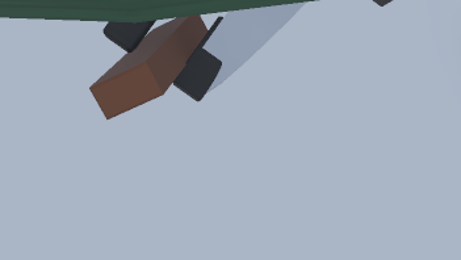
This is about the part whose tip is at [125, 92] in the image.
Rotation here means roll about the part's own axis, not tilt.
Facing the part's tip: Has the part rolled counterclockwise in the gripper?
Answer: no
